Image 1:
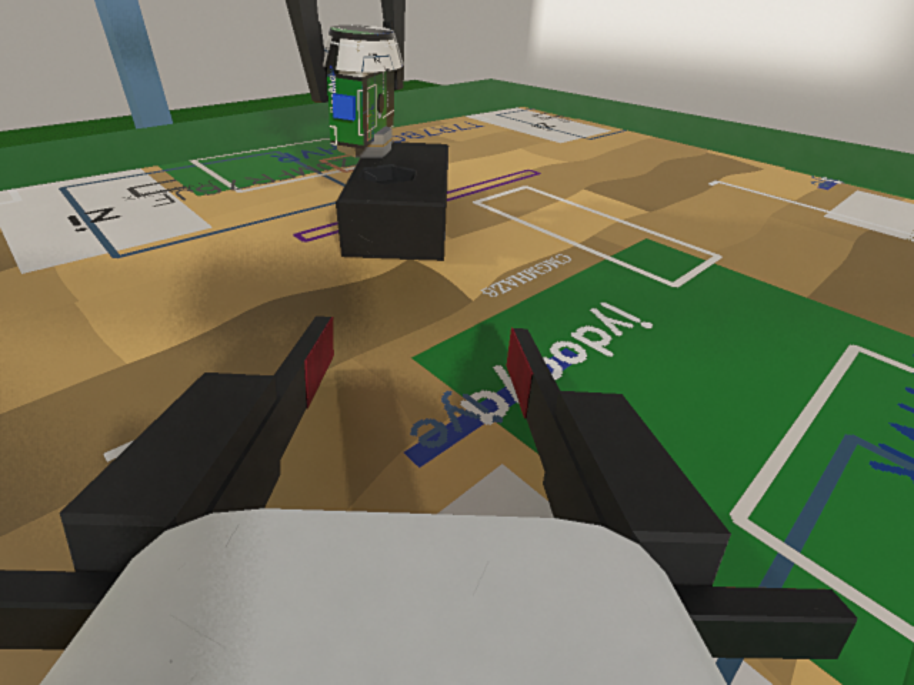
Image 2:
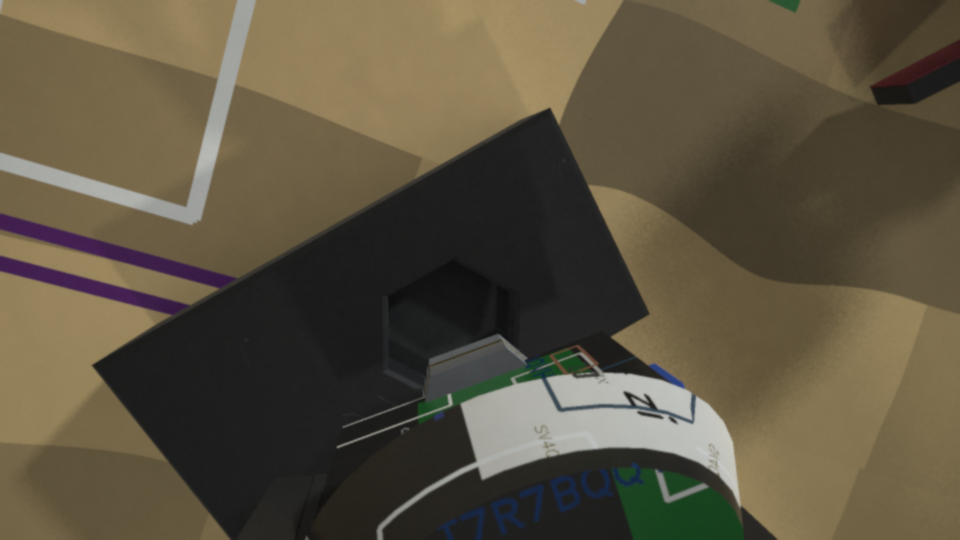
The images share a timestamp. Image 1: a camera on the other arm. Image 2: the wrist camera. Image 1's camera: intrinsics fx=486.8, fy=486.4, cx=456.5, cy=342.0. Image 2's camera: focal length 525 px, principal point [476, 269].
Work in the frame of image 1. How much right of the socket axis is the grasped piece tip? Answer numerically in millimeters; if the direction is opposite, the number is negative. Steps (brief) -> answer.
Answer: Tip at [364, 150], socket at [388, 173]
Gap along the axis ≈ 11.2 mm
Pushed straight in, it lands at [366, 172]
Its miss has a component of 22.0 px left
Scale that way ≈ 1.88 px/mm
Offset = 22.0 / 1.88 = 11.7 mm
Answer: -11.7
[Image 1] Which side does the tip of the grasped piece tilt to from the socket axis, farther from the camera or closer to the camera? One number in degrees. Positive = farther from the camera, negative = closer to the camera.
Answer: 1
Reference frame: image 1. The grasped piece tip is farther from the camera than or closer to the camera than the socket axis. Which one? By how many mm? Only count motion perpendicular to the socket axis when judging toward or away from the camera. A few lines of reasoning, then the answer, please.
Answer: Image 1: tip at [364, 150], socket at [388, 173]
Image 2: tip at [483, 400], socket at [452, 333]
Let g be the gap along the axis, d the offset away from image 1's camera, and s the offset to the right in image 1
s ≈ -11.7 mm
In image 1 it looks 11.3 mm out along the axis: 0.95 g + 0.3 d + 0.01 s = 11.3
In image 2 it looks 2.1 mm across the axis (right is positive): -0.93 d - 0.37 s = 2.1
Solving: g = 11.3 mm, d = 2.4 mm
Answer: 2.4 mm farther
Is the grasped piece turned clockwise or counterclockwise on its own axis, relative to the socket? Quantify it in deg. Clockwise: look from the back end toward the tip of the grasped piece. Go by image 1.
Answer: 10° clockwise
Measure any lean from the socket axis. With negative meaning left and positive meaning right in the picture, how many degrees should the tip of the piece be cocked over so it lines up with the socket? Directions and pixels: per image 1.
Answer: 3°
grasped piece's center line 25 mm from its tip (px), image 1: [364, 98]
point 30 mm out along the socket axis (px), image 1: [385, 113]
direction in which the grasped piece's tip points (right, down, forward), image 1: [-0.10, 0.80, 0.60]
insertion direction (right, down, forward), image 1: [-0.04, 0.80, 0.59]
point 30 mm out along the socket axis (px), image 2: [469, 389]
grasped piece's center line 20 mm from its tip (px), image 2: [498, 446]
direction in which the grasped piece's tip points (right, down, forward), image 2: [-0.11, -0.14, 0.98]
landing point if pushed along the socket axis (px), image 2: [475, 378]
